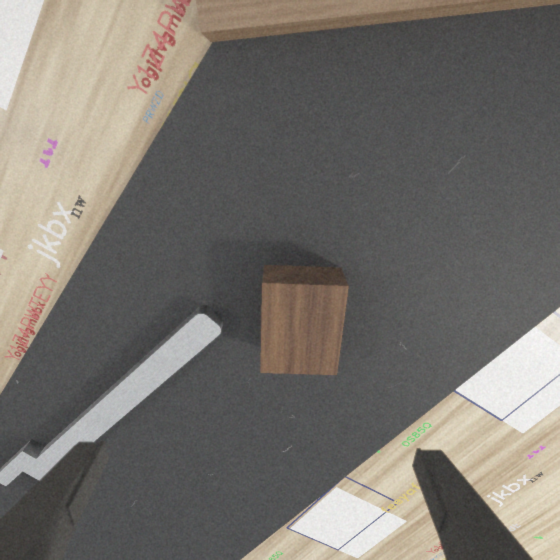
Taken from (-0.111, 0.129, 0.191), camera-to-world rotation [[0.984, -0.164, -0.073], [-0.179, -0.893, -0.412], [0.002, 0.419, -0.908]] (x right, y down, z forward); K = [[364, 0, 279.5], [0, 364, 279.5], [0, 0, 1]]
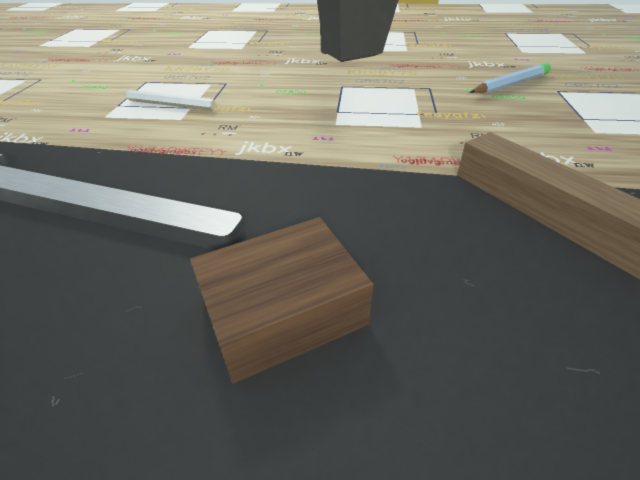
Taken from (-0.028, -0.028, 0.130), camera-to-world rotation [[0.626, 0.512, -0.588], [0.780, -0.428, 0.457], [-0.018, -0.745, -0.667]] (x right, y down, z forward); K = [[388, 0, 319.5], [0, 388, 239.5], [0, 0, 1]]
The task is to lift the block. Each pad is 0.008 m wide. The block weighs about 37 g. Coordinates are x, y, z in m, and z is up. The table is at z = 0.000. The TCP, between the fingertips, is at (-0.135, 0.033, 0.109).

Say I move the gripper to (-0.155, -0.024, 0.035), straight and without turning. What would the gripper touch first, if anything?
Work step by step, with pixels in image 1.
Path of the gripper's tip: (261, 453) to (251, 417)
Height above the table: 0.109 m to 0.035 m
Nothing is in the way.
Answer: Nothing
